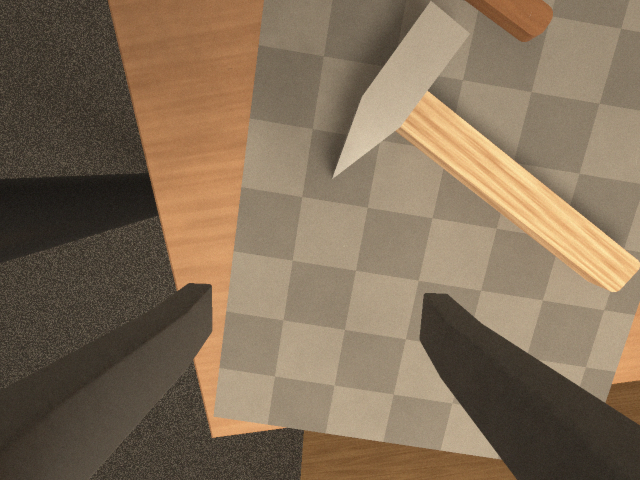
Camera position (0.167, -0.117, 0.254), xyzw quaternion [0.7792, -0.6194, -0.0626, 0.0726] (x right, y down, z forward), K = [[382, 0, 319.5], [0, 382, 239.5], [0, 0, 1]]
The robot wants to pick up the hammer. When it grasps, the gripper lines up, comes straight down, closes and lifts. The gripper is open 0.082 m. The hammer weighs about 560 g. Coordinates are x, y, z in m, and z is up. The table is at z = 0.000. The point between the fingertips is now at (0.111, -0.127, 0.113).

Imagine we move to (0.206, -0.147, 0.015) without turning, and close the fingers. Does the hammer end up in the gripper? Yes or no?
No

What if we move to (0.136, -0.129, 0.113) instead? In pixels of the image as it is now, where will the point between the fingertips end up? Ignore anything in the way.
(335, 253)

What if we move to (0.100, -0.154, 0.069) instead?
(365, 312)

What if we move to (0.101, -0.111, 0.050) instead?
(286, 279)

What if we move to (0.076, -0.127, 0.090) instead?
(300, 363)

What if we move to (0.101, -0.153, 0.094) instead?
(369, 330)

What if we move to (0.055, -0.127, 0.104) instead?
(289, 422)

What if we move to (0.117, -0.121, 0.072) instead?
(309, 267)

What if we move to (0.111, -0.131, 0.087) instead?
(326, 293)
